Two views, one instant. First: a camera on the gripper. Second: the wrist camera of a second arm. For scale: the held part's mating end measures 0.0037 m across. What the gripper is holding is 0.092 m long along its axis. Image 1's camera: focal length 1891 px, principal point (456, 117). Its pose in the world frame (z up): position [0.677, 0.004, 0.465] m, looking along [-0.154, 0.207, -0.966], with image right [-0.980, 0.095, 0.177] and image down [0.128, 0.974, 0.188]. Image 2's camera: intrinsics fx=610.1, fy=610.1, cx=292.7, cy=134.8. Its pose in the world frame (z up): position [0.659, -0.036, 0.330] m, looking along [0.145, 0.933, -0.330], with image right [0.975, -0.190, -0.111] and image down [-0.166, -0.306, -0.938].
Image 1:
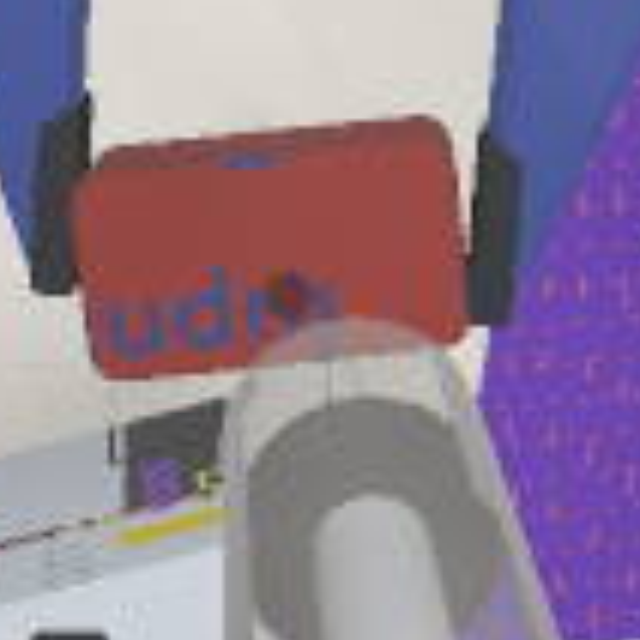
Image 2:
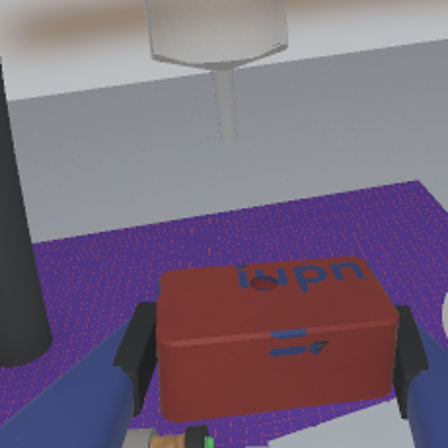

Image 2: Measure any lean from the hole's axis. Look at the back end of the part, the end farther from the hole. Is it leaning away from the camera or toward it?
Away
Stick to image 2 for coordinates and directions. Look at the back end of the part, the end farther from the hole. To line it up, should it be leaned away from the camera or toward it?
Toward it
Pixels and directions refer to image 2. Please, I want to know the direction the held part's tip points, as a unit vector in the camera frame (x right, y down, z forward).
[0.06, 0.96, 0.28]
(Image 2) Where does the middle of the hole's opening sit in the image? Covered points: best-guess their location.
(264, 283)
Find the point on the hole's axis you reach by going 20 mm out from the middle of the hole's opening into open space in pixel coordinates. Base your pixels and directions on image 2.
(265, 185)
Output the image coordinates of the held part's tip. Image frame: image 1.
(340, 374)
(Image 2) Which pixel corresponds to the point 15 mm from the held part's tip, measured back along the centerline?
(220, 54)
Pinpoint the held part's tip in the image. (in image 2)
(229, 141)
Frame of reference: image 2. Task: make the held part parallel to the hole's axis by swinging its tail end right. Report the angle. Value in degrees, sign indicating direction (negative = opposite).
5
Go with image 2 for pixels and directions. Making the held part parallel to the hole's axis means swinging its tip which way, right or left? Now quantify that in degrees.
Left, 5 degrees
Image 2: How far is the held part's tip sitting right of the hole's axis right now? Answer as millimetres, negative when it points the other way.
-6.3
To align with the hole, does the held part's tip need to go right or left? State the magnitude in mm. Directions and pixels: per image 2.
Right, 6.3 mm
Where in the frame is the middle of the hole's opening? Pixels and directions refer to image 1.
(287, 295)
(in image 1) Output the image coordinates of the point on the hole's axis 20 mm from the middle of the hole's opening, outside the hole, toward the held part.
(277, 353)
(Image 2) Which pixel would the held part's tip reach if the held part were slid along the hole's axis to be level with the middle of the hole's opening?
(230, 286)
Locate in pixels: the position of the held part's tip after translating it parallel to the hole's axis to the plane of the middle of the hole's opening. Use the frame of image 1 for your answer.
(345, 288)
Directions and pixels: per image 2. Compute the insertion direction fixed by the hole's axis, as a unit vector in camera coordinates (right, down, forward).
[-0.03, 0.95, 0.32]
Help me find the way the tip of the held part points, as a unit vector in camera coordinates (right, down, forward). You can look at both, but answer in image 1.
[-0.12, -0.24, 0.96]
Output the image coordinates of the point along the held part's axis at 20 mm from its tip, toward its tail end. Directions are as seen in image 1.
(356, 462)
